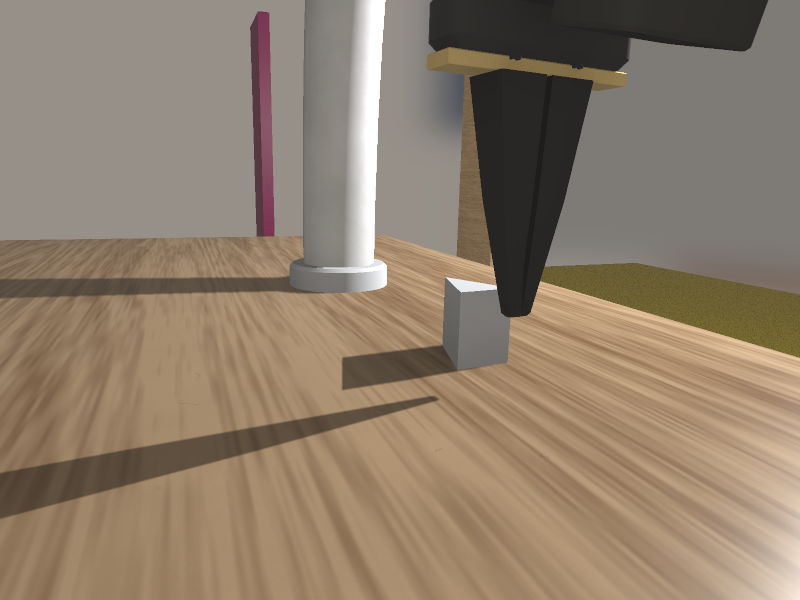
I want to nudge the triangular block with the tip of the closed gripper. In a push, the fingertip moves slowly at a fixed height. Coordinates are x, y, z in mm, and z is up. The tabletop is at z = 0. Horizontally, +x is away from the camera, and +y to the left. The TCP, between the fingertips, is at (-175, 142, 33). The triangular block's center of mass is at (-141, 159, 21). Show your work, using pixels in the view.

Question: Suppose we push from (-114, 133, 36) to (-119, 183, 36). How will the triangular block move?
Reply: Center of mass: (470, 322)
Path: (510, 286) to (425, 285)
Looking along the push, its line passes 24 mm right of the center of mass.
Pushing on the right turns it counterclockwise.
Answer: It slides, and turns counterclockwise by about 25° (seen from above).
